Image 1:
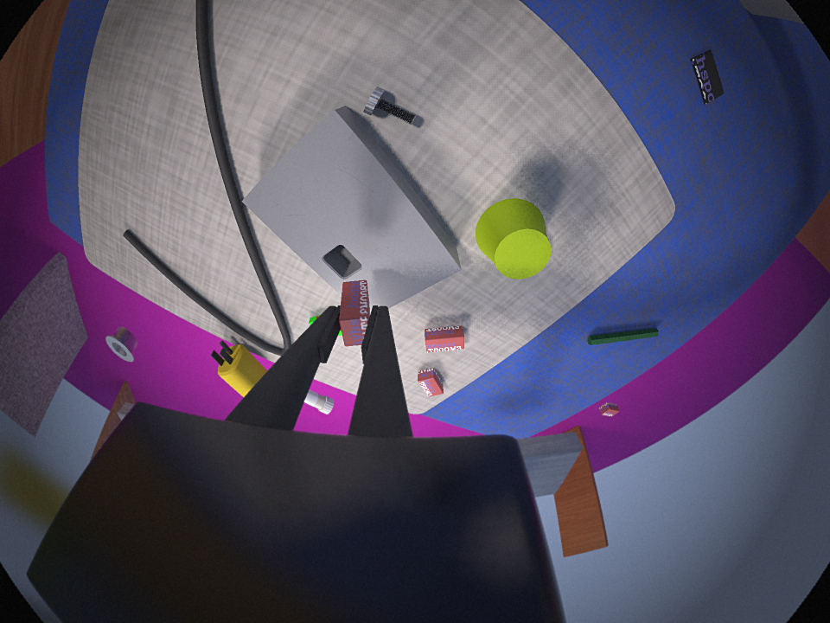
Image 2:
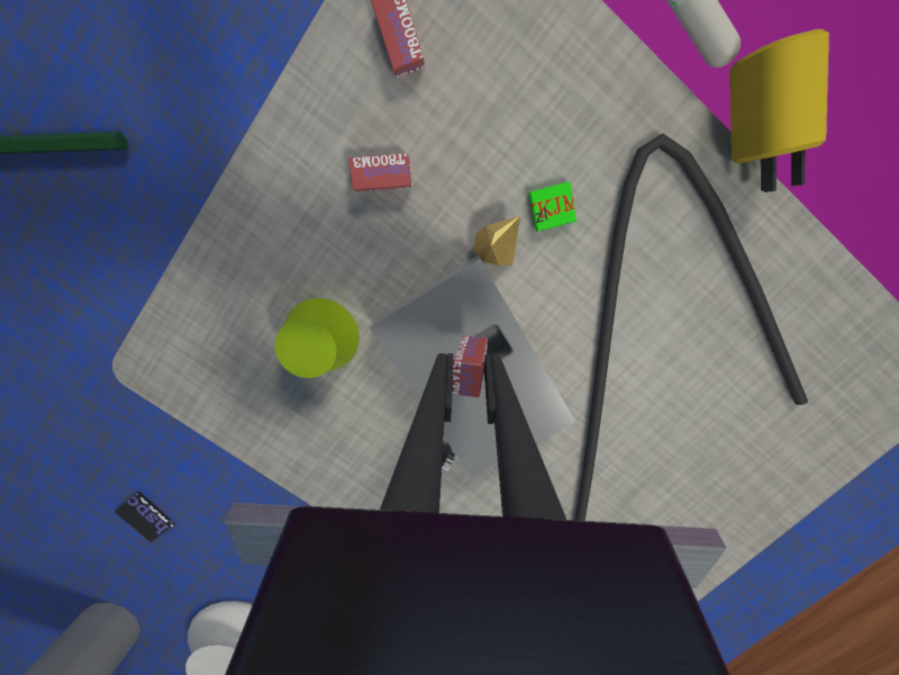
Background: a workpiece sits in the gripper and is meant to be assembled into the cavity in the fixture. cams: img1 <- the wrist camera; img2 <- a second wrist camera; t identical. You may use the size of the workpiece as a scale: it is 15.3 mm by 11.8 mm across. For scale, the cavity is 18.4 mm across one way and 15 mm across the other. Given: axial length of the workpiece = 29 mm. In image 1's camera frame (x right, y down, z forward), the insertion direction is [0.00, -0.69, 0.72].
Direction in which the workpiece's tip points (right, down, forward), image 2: [0.16, -0.37, 0.92]
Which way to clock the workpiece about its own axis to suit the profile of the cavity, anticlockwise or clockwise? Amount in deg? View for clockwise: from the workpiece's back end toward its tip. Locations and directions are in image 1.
Anticlockwise, 35 degrees
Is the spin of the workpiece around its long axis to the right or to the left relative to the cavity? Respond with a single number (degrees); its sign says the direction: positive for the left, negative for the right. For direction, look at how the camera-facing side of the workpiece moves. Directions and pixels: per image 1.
-35
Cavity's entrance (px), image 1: (342, 262)
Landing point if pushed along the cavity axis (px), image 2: (472, 338)
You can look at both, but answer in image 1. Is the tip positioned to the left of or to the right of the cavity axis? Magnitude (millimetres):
Right, 11.4 mm
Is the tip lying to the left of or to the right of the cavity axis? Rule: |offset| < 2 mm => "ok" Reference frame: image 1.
Right
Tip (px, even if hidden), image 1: (356, 293)
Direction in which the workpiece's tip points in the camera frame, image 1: [-0.14, -0.60, 0.79]
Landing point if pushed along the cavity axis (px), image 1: (362, 266)
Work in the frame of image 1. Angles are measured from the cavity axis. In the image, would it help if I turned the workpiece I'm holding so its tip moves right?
Yes
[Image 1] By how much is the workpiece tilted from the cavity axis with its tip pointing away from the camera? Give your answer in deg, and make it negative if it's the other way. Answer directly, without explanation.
8
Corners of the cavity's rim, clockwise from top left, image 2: (471, 337), (496, 323), (513, 352), (489, 366)
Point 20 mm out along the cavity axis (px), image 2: (496, 357)
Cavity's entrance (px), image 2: (492, 345)
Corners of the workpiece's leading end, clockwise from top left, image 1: (343, 282), (365, 280), (368, 304), (347, 306)
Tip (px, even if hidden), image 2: (474, 351)
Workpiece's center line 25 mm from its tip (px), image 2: (467, 375)
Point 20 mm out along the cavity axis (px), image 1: (335, 285)
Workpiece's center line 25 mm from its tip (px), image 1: (355, 326)
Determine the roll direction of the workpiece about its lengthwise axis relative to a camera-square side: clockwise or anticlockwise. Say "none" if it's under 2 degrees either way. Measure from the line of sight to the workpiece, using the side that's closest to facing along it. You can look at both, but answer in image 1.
Anticlockwise
